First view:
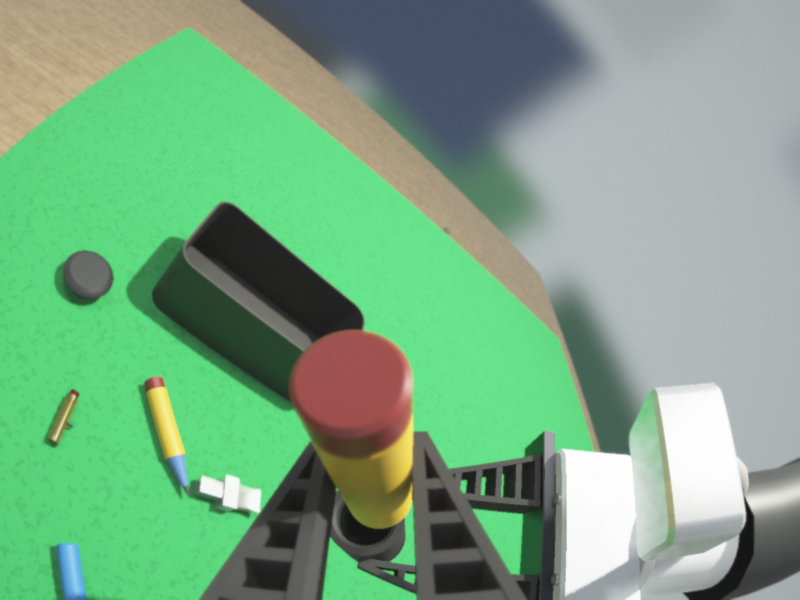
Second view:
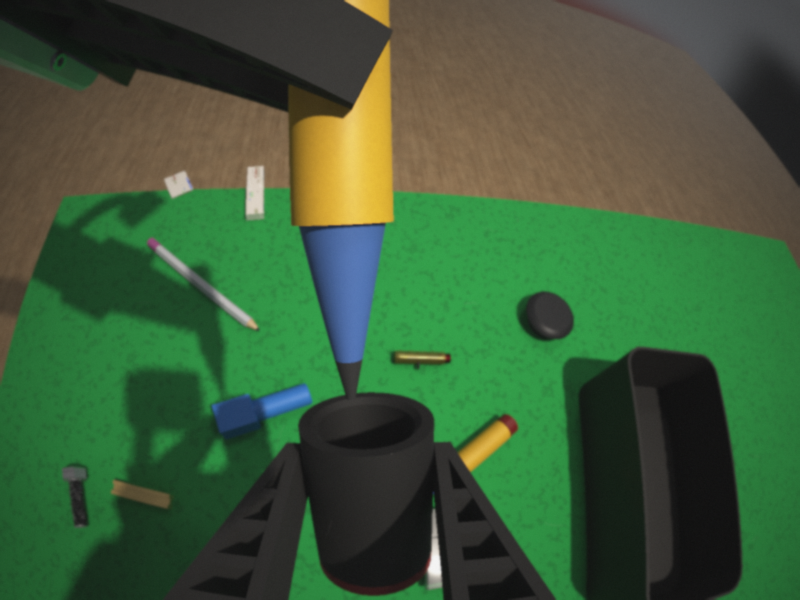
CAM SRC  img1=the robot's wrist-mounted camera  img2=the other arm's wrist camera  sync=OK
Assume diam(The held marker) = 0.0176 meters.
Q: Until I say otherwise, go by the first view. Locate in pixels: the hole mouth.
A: (364, 517)
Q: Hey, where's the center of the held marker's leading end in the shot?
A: (385, 520)
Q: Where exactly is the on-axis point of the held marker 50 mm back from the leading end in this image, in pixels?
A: (374, 480)
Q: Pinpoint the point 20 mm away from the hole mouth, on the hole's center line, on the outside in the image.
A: (358, 505)
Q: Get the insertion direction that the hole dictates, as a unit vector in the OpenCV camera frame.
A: [0.02, 0.65, 0.76]
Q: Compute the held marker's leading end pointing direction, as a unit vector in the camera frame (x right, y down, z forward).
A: [0.02, 0.65, 0.76]
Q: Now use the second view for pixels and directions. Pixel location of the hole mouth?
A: (366, 420)
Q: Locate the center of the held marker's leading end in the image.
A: (351, 398)
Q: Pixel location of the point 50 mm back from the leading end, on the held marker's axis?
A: (339, 123)
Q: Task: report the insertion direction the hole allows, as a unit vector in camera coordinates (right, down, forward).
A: [0.02, 0.98, 0.21]
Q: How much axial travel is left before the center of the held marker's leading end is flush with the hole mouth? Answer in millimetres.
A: 9 mm
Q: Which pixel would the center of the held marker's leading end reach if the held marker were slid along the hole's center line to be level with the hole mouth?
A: (354, 440)
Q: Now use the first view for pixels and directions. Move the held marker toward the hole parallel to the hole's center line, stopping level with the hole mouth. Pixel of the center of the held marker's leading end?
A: (386, 525)
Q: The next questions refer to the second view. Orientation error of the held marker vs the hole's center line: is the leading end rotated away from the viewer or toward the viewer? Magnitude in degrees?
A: 0°
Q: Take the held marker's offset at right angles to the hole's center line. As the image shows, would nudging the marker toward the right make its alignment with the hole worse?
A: No
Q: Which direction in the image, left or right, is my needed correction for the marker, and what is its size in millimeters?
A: Right, 3 mm
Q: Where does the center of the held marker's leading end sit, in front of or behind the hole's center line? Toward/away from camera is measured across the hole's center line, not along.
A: in front
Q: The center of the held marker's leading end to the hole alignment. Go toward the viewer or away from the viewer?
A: away
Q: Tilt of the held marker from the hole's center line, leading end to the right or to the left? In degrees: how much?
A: 0°
